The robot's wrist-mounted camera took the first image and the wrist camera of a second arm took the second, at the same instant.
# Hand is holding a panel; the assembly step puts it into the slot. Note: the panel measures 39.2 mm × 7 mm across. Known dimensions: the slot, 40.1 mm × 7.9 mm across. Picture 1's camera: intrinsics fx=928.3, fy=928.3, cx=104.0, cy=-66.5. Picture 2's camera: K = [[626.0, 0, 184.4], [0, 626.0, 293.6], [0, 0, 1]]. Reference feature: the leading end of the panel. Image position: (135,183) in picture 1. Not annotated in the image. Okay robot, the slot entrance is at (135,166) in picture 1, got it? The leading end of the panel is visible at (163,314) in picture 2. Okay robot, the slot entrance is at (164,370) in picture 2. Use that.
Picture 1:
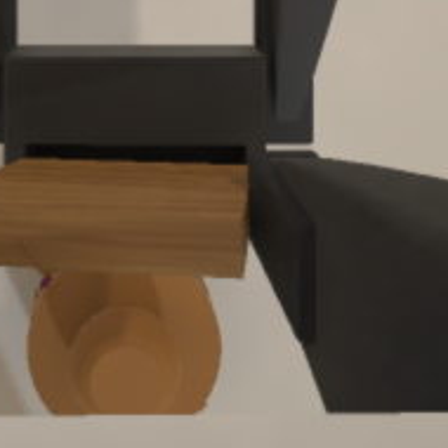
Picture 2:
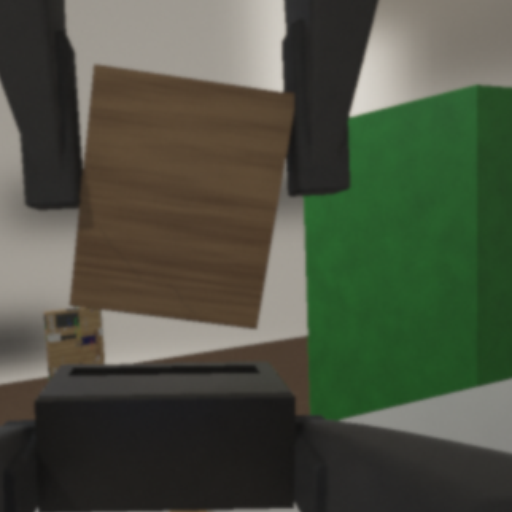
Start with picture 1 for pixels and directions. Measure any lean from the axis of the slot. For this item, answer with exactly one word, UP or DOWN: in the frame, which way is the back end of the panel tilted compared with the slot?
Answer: UP
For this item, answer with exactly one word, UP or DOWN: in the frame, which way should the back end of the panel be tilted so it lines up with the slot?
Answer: DOWN
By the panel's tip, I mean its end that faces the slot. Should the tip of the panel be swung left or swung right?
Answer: It should be swung left.
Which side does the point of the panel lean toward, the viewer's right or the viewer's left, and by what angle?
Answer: The viewer's right, 8°
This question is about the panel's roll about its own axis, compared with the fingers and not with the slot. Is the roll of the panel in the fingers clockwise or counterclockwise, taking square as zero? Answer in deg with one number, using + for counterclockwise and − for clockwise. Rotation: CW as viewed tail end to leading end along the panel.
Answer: -1
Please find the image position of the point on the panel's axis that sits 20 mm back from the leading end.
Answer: (115,202)
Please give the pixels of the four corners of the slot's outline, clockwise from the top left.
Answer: (25,144), (246,145), (247,189), (25,187)
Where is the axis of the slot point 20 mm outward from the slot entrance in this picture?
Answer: (134,195)
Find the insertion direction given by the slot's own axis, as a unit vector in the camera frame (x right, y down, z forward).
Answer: [0.04, 0.02, 1.00]
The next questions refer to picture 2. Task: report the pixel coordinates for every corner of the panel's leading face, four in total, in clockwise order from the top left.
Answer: (74,298), (252,321), (257,329), (69,306)
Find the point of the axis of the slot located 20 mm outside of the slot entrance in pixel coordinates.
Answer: (163,277)
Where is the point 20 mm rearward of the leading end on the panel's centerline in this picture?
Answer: (176,220)
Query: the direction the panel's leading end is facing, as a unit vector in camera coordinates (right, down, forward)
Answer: [-0.14, 0.97, 0.21]
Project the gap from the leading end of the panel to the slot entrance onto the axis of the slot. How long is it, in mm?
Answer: 12 mm
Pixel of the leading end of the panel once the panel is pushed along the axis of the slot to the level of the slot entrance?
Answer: (164,370)
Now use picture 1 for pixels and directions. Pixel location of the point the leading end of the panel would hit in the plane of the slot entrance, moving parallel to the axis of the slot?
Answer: (135,166)
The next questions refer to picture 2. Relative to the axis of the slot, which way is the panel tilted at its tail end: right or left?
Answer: Right
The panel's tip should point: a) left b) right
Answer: b
